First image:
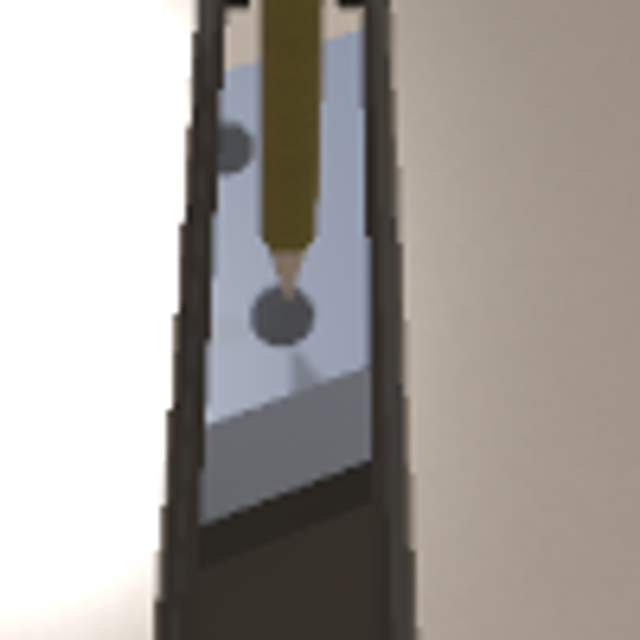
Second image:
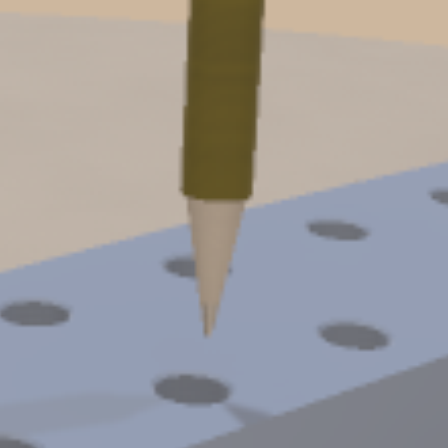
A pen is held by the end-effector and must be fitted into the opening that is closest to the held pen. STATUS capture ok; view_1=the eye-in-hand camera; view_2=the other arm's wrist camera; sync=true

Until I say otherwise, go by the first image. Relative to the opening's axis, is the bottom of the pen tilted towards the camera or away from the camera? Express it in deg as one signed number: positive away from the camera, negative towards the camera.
-2
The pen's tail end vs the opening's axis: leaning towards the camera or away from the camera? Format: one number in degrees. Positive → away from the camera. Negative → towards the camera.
2
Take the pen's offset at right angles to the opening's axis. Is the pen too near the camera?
Yes
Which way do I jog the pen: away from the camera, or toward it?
away
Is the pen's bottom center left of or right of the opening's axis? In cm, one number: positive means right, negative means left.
0.06
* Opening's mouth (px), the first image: [282, 314]
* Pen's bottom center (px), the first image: [286, 299]
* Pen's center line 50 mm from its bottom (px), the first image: [291, 52]
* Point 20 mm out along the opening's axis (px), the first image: [283, 230]
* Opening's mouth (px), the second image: [192, 387]
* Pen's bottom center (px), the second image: [207, 335]
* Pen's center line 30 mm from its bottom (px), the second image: [223, 58]
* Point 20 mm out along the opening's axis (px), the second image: [204, 212]
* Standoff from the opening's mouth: 0.67 cm
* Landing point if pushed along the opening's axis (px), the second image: [203, 392]
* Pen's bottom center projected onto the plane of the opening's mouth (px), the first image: [286, 326]
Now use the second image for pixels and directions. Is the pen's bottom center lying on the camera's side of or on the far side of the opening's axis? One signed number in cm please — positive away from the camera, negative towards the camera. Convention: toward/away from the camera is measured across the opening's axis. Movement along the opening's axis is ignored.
-0.12
